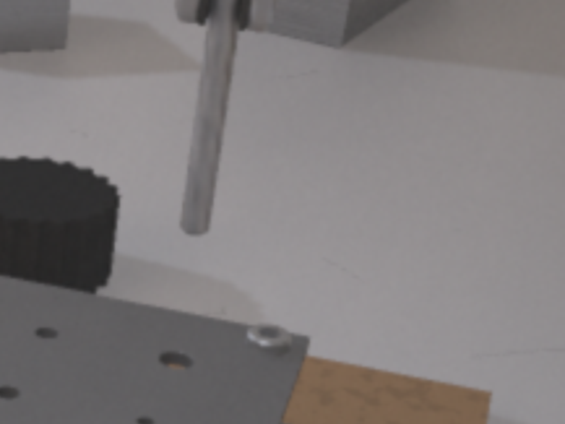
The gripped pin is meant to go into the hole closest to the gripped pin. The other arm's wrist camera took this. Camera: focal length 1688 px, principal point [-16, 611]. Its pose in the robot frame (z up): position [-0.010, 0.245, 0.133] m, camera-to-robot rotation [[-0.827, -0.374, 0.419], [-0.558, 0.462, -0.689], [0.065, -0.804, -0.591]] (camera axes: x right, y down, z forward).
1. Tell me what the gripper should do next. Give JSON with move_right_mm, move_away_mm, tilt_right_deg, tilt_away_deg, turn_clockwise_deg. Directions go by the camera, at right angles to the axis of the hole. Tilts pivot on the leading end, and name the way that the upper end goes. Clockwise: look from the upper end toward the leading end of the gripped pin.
{"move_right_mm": 0.2, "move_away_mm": 0.3, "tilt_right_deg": 0, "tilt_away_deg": 0, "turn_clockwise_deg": 0}

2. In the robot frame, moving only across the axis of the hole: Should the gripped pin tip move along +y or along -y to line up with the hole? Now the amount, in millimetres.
-y, 0.3 mm

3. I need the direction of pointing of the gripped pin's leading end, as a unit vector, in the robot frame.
[0.00, 0.00, -1.00]

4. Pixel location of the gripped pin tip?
[193, 231]

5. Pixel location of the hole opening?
[176, 359]

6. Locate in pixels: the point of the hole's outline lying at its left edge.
[159, 357]

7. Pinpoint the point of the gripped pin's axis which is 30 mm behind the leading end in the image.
[225, 7]

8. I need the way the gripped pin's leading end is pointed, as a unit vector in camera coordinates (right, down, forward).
[-0.06, 0.80, 0.59]

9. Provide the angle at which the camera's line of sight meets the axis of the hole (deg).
63 deg

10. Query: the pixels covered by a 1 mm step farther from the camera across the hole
3.2

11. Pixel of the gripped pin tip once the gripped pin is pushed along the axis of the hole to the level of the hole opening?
[175, 360]

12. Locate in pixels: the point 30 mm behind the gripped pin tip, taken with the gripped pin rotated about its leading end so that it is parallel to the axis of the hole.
[226, 7]

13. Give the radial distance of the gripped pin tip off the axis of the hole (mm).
0.4 mm
